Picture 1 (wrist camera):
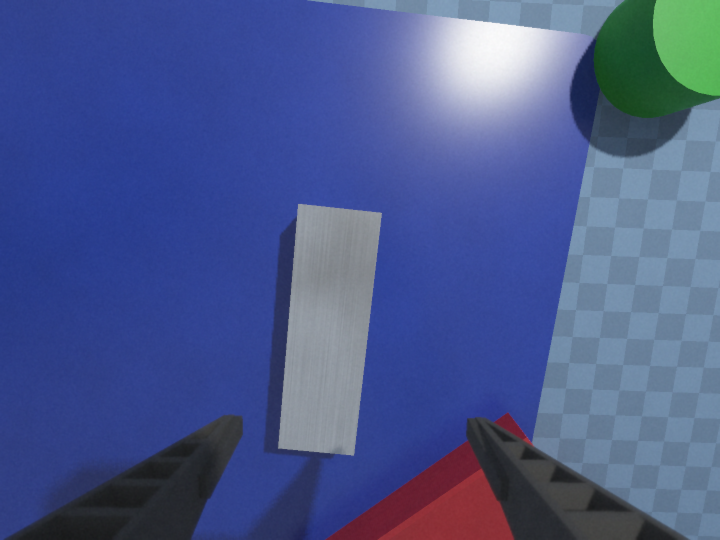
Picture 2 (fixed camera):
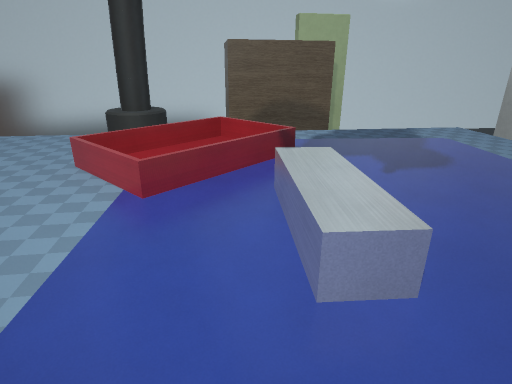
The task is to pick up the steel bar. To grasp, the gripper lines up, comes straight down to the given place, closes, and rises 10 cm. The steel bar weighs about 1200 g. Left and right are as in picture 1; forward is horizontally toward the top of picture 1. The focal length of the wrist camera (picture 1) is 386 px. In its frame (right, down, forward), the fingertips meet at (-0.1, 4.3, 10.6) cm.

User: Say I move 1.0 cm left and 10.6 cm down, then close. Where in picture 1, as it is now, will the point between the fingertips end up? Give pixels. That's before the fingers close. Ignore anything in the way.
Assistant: (337, 319)

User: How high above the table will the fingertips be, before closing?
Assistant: 1.4 cm

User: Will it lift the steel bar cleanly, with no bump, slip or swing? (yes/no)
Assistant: yes
